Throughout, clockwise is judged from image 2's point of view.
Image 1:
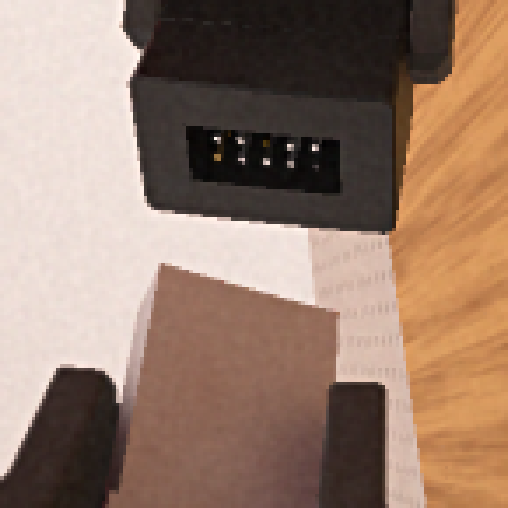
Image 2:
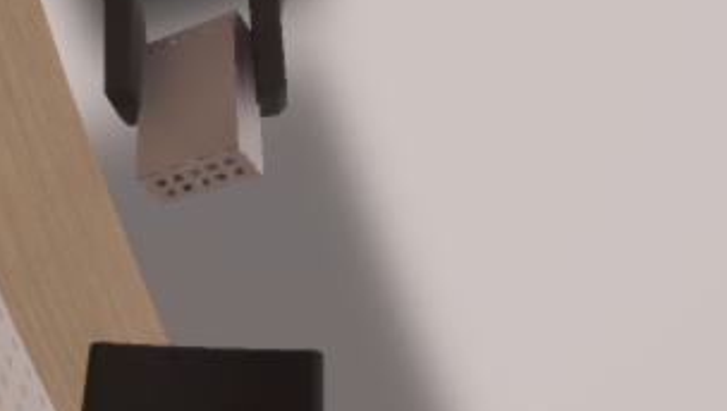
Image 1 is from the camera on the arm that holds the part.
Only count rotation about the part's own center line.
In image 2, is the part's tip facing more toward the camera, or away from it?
Toward
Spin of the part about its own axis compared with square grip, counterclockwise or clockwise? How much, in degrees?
Counterclockwise, 22 degrees
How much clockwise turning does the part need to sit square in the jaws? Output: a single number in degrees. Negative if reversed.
22
